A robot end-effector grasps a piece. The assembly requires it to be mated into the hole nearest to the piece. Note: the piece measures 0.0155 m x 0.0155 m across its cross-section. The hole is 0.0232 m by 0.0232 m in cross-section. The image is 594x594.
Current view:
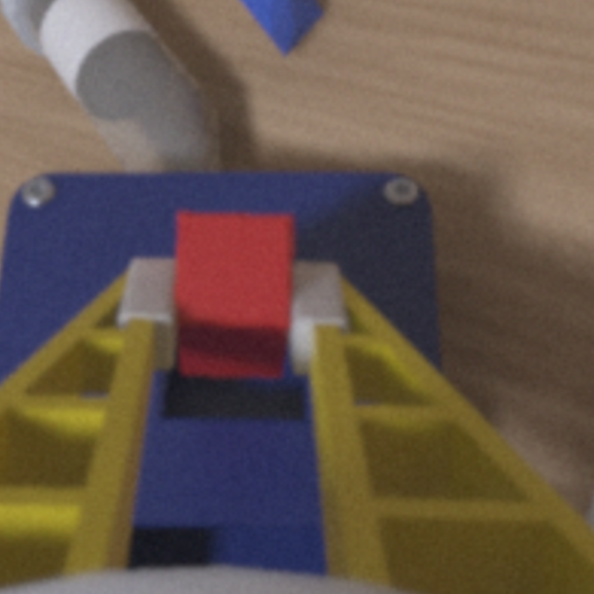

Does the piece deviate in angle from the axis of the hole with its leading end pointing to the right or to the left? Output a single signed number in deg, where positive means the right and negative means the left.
-2
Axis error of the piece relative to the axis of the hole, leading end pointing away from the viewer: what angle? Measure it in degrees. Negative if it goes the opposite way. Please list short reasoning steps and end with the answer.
If it were straight, the piece would be seen about 28° from end-on
It's seen about 13° from end-on
Its rear end leans 28 - 13 = 15° toward the viewer, so its leading end points away from the viewer
=> 15
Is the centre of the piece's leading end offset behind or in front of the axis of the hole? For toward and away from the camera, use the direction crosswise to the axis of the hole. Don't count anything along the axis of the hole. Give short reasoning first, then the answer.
Leading end at [233, 329], hole at [236, 351]
Gap along the axis ≈ 10.9 mm
Pushed straight in, it lands at [235, 359]
Its miss has a component of 8.1 px toward the viewer
Scale that way ≈ 5.35 px/mm
Offset = 8.1 / 5.35 = 1.5 mm
=> in front
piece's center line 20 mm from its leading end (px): [233, 296]
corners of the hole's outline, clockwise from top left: [170, 291], [306, 291], [305, 416], [162, 414]
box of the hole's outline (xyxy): [162, 291, 306, 416]
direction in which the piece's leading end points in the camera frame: [0.01, 0.27, 0.96]
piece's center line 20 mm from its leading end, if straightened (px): [227, 264]
